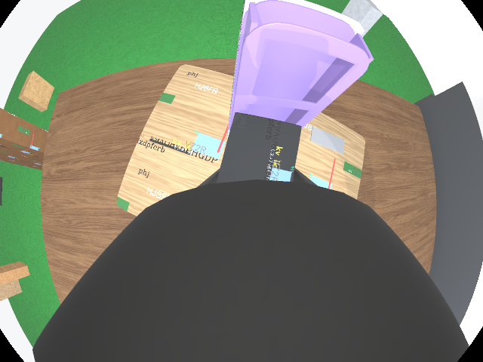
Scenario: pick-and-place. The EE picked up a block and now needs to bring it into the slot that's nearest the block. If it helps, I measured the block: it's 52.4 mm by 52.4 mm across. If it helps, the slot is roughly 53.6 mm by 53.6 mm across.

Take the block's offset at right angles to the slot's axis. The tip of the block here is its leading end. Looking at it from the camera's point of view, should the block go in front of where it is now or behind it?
behind
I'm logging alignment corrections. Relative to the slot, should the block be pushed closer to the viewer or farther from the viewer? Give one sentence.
It should be pushed farther from the viewer.
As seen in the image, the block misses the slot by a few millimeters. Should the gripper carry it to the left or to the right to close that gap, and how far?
To the right, 5.4 mm
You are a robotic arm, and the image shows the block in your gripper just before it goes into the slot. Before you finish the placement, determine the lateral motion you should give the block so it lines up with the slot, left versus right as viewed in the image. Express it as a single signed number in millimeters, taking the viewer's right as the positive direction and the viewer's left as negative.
+5.4 mm
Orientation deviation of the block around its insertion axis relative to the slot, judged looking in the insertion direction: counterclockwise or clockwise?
counterclockwise
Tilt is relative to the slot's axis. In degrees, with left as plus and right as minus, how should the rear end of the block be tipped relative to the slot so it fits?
-14°
